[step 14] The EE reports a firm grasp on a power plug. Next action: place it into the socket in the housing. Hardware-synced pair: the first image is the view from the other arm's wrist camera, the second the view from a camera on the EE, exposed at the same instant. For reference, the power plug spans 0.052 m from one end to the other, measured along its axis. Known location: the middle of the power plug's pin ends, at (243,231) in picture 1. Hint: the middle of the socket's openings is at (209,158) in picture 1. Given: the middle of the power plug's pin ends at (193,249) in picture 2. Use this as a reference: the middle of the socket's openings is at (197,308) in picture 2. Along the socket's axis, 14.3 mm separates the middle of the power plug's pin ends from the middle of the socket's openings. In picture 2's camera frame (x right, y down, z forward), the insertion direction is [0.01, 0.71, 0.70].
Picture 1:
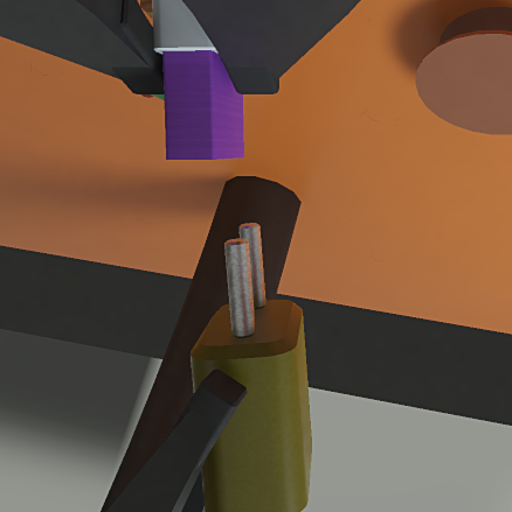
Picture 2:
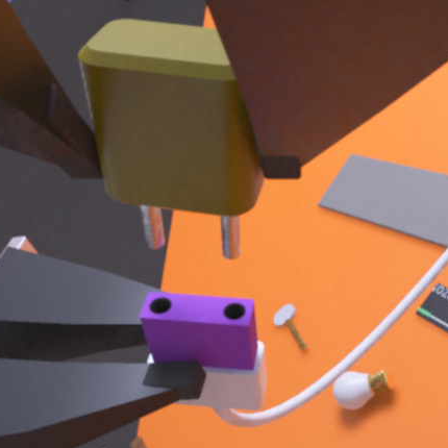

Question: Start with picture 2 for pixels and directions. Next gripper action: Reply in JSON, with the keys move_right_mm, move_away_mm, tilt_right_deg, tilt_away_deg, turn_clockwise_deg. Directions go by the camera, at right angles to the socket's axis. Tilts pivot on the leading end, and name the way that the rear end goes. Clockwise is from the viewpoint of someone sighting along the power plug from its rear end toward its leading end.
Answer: {"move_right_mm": -1.8, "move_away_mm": -6.2, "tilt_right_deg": -4, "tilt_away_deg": -2, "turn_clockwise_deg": -3}
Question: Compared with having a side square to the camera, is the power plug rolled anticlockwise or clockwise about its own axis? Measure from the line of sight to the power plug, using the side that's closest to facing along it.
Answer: clockwise
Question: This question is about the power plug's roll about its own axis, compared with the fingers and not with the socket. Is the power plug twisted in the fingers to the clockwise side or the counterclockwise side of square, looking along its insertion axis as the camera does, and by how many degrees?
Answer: the clockwise side, 8.2 degrees
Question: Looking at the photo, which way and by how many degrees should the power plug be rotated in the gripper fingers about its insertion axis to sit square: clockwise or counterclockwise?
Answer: counterclockwise, 8.2°
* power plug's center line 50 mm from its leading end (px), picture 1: (263,473)
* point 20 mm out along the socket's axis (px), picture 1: (211,260)
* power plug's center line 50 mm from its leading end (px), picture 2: (173,51)
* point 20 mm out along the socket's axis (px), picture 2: (186,251)
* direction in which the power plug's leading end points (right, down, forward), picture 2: [-0.04, 0.74, 0.67]
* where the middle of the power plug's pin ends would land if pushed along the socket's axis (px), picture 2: (200,289)
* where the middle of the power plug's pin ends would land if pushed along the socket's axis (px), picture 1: (241,158)
